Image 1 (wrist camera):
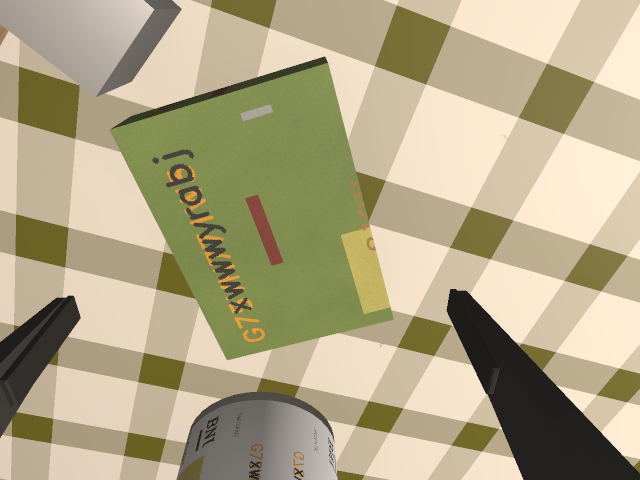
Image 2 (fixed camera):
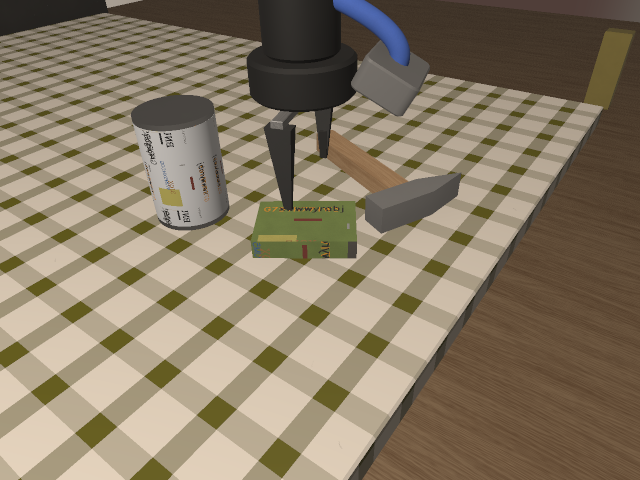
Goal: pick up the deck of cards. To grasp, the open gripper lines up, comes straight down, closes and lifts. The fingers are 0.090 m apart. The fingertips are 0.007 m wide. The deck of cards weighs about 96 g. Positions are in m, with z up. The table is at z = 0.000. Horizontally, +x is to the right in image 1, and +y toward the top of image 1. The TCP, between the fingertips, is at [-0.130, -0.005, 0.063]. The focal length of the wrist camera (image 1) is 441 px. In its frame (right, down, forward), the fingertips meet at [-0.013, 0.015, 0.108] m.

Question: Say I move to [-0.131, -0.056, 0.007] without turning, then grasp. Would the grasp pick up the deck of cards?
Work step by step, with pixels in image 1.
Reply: Open fingertips: [169, 325] and [389, 321]
Their height above the table: 0.007 m
Way in: clear.
The fingers overlap it by 0.012 m from their tips.
They meet a corner or a slope.
That's too steep for friction to hold.
Answer: No.

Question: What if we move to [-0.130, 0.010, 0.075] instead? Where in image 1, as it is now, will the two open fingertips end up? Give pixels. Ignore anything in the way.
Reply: [31, 281] and [475, 274]

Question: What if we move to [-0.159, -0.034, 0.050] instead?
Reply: [20, 363] and [325, 356]

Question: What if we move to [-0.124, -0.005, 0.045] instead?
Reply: [128, 267] and [449, 262]

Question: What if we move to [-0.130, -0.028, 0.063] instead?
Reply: [100, 375] and [436, 368]

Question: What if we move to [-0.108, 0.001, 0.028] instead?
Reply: [197, 219] and [487, 215]

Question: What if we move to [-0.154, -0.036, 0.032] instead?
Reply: [71, 326] and [339, 320]

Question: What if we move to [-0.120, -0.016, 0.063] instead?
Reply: [127, 339] and [478, 331]

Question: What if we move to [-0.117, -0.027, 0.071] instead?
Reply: [140, 397] and [496, 388]
